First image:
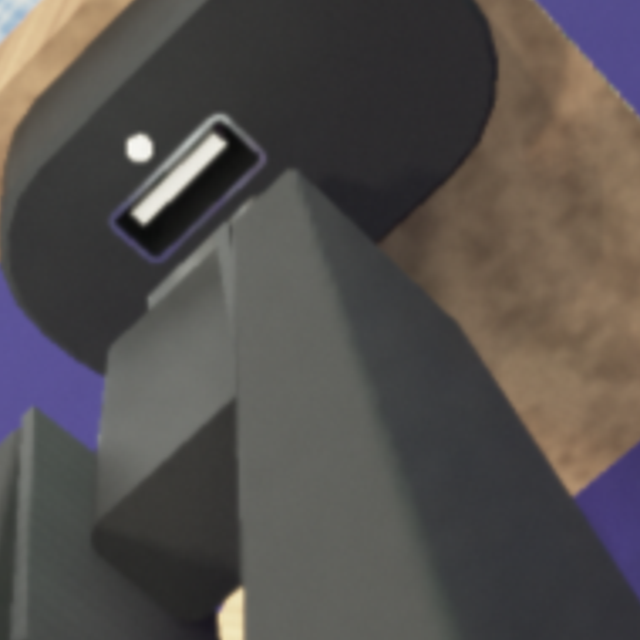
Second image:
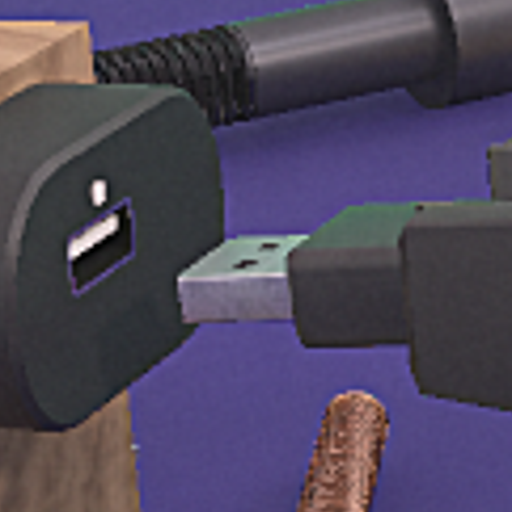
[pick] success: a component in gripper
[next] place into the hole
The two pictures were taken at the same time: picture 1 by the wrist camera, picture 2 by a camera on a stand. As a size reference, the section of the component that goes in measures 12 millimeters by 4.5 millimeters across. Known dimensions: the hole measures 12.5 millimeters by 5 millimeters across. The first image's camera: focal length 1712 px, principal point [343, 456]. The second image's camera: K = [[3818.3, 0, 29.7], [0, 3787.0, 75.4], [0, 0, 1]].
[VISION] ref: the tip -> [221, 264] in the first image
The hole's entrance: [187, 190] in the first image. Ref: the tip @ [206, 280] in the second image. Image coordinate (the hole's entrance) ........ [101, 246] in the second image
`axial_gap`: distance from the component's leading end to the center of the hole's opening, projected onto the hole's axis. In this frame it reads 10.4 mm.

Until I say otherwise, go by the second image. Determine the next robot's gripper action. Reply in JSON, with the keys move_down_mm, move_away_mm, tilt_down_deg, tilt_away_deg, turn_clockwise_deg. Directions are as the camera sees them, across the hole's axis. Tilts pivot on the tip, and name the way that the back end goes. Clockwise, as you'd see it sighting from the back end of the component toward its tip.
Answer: {"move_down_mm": -2.6, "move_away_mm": -1.0, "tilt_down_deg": 5, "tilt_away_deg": 2, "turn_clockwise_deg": 0}
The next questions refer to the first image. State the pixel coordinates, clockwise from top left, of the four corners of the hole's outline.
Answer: [111, 221], [219, 116], [263, 158], [156, 260]
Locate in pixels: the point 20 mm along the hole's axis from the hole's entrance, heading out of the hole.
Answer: [203, 295]
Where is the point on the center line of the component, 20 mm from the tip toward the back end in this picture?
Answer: [225, 371]
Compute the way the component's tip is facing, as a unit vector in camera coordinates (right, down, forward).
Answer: [-0.07, -0.46, 0.88]
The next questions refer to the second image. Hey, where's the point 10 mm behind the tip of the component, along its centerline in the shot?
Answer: [304, 277]
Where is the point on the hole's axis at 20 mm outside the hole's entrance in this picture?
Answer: [298, 256]
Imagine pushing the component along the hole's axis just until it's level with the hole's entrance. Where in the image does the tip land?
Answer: [105, 274]
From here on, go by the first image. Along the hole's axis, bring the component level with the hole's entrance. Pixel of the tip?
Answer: [212, 211]
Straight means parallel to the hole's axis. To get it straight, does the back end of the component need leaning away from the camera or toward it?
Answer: Away from the camera
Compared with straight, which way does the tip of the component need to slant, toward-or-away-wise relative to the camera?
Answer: Toward the camera
